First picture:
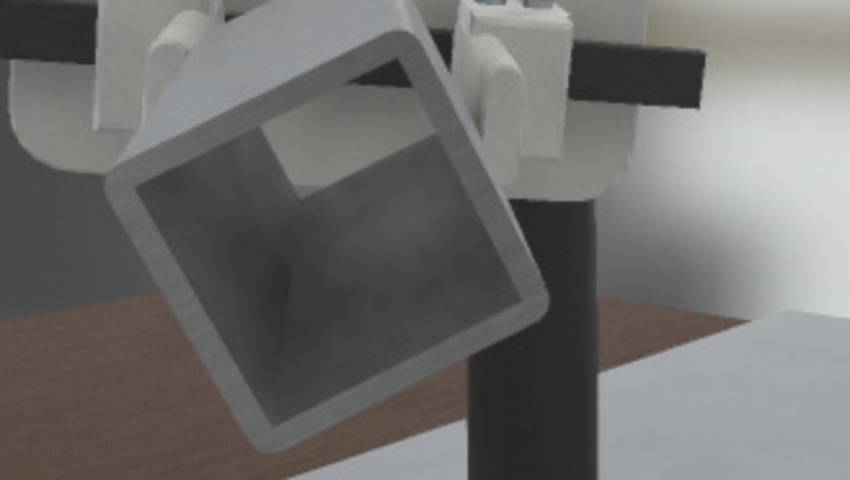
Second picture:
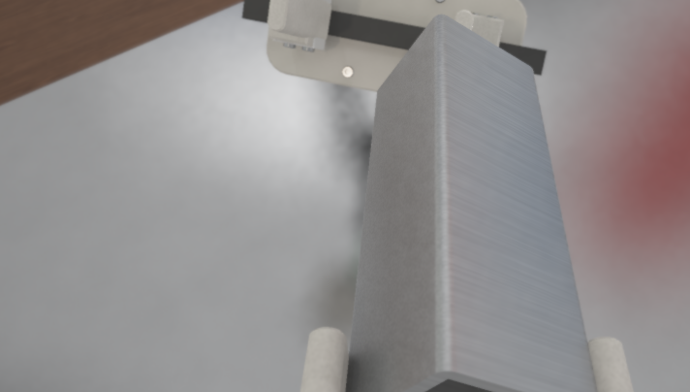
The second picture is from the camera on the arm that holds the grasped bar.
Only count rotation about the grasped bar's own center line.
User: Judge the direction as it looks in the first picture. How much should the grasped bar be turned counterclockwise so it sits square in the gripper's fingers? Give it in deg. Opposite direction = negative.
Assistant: -31
